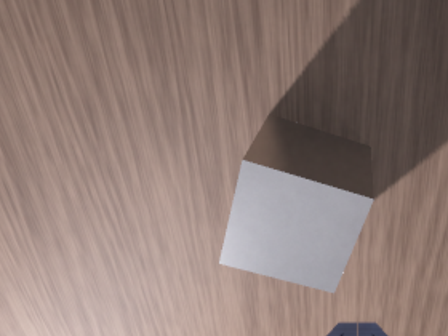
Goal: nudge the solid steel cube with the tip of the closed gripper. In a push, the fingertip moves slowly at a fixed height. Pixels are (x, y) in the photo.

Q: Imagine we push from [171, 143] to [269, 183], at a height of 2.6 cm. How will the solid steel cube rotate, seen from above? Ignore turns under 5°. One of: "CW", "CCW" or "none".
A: none
